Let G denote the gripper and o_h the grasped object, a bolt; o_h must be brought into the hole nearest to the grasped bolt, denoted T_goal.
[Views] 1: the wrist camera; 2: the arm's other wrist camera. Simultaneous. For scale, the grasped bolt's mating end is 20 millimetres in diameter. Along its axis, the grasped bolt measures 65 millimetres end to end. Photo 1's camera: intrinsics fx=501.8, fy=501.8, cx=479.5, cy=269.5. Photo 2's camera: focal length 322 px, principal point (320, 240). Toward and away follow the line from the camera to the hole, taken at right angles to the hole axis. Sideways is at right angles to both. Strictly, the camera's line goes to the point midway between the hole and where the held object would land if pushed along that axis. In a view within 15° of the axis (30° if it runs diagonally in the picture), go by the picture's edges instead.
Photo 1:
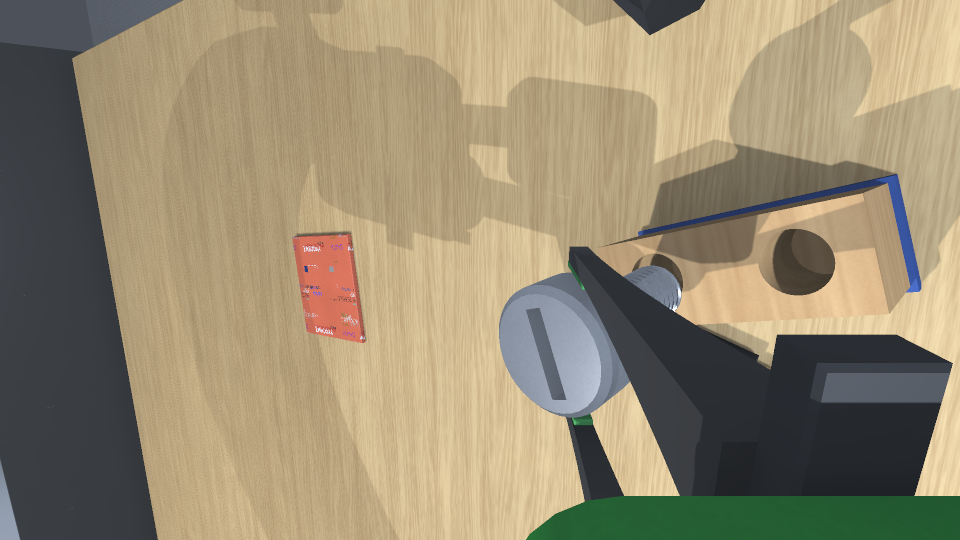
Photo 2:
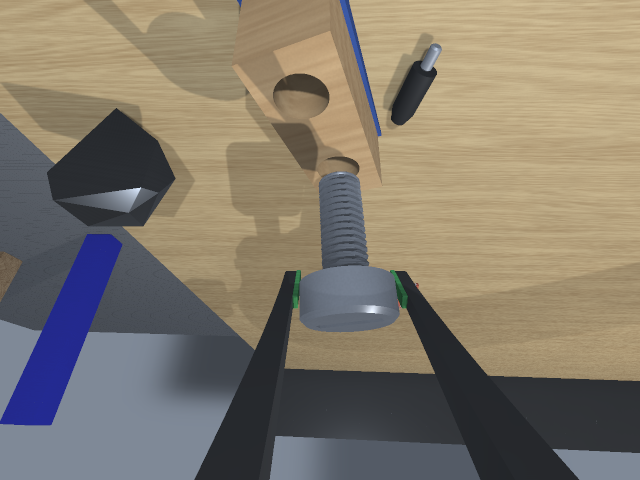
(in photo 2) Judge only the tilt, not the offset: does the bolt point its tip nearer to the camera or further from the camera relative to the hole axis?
further
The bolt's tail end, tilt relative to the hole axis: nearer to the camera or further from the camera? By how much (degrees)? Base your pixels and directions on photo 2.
nearer, 3°
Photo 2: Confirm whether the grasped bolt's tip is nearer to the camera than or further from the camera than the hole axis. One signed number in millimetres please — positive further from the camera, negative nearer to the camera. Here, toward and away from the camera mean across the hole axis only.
-6
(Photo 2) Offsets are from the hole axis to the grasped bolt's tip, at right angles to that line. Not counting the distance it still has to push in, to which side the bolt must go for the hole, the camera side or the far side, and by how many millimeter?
To the far side, 6 mm.
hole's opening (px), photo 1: (656, 280)
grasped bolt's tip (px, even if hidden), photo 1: (655, 291)
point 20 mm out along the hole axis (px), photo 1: (628, 292)
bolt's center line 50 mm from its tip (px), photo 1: (577, 336)
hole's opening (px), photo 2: (338, 169)
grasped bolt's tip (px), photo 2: (339, 183)
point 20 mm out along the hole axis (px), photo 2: (339, 204)
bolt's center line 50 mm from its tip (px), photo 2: (346, 285)
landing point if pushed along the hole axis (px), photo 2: (338, 161)
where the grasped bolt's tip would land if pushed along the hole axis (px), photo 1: (672, 283)
